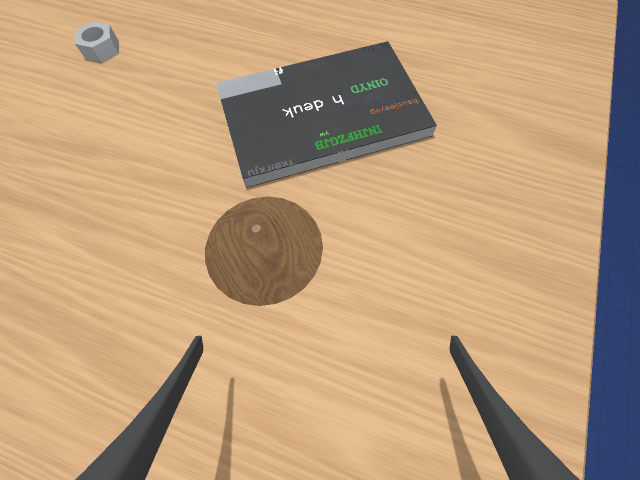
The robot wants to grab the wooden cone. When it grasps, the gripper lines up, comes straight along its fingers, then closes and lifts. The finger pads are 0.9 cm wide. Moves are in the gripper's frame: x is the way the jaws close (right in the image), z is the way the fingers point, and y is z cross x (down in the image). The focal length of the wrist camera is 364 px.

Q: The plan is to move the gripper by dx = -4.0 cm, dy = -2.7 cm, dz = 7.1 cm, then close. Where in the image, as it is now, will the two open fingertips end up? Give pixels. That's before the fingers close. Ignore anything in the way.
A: (166, 224) and (344, 223)

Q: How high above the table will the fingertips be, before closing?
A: 1.6 cm

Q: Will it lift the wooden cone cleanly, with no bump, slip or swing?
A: No
